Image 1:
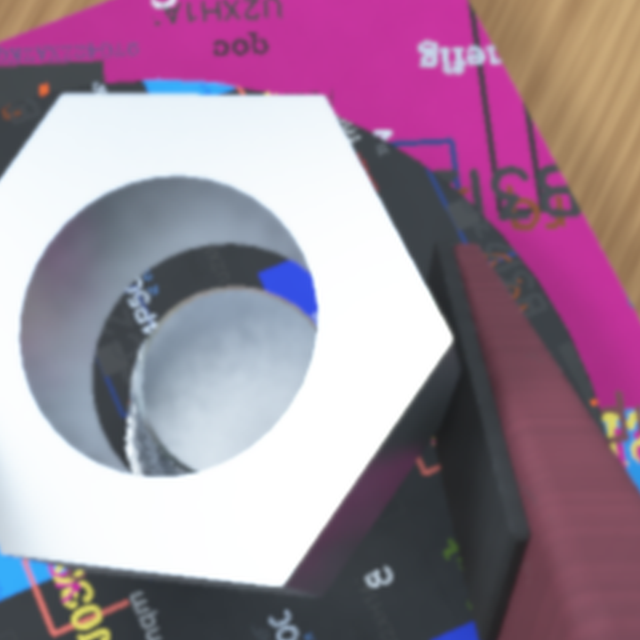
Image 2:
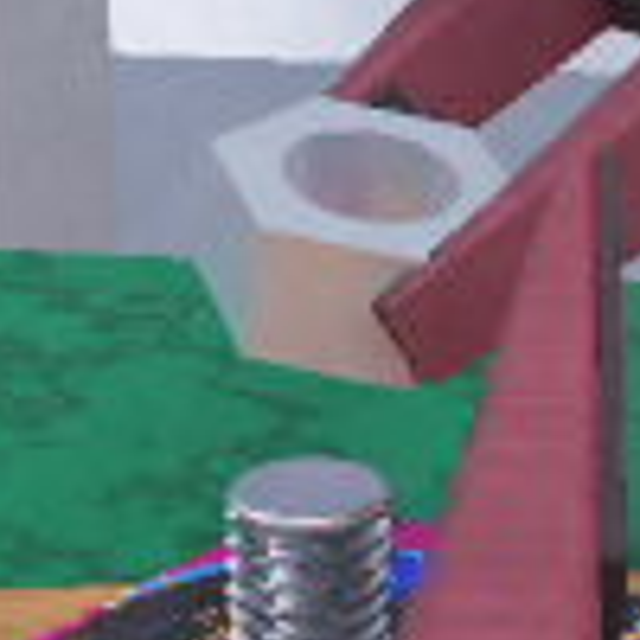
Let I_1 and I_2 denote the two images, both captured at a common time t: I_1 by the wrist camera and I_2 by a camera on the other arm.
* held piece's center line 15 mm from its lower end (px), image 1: [180, 337]
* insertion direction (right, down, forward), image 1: [-0.01, 0.28, 0.96]
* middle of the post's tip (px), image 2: [307, 487]
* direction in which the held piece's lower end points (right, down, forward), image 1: [0.29, 0.26, 0.92]
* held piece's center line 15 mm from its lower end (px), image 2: [365, 208]
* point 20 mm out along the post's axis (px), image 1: [257, 344]
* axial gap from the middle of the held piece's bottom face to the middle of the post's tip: 29 mm
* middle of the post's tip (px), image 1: [238, 384]
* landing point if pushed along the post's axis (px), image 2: [351, 491]
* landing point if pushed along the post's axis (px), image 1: [198, 426]
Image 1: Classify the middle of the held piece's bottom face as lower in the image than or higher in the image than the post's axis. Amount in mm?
lower, 5 mm
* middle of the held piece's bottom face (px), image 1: [219, 372]
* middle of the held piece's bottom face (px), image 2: [350, 299]
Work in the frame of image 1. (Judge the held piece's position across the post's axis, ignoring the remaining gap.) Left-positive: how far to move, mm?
-5 mm
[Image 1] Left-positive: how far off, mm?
5 mm
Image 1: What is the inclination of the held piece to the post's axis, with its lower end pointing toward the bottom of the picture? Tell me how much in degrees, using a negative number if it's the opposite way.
0
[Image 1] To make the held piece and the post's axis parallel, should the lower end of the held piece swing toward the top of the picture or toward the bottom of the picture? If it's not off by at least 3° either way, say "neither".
neither
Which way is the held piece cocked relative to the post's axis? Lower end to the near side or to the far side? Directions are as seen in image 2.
far side
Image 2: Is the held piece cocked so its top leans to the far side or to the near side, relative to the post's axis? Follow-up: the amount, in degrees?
near side, 15°
